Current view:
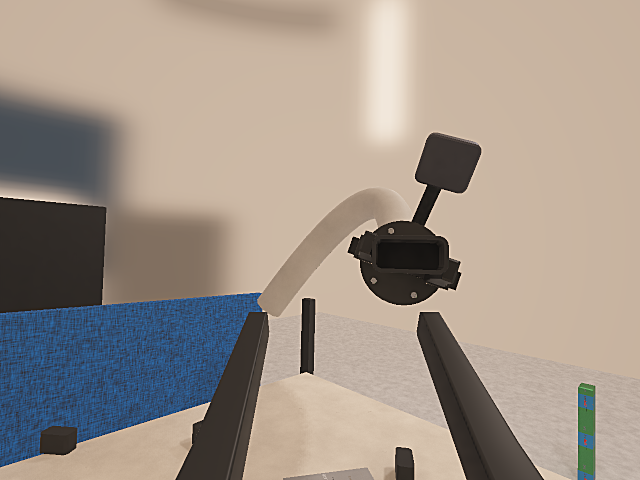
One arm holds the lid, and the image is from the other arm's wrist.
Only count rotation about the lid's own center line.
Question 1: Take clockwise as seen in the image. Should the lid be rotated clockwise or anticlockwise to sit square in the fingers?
clockwise

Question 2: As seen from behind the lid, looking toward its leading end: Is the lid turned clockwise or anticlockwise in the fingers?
clockwise

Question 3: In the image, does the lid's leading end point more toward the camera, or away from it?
toward

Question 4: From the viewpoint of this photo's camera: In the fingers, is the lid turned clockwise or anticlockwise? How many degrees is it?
anticlockwise, 18 degrees
